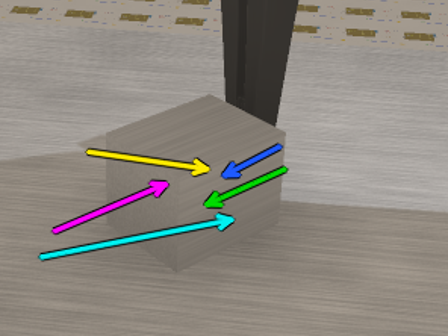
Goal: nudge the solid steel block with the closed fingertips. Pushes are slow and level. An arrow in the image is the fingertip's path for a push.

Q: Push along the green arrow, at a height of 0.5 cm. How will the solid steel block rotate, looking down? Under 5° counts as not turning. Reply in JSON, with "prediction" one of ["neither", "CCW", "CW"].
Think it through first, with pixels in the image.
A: The push goes from [284, 169] to [207, 204].
In the image, it goes mostly left.
The center of mass is at [194, 179]. Projected to the push's height, it's at [193, 210].
The push's line passes through the center of mass.
Pushing left, through the center of mass, slides it with almost no turn.
Answer: {"prediction": "neither"}
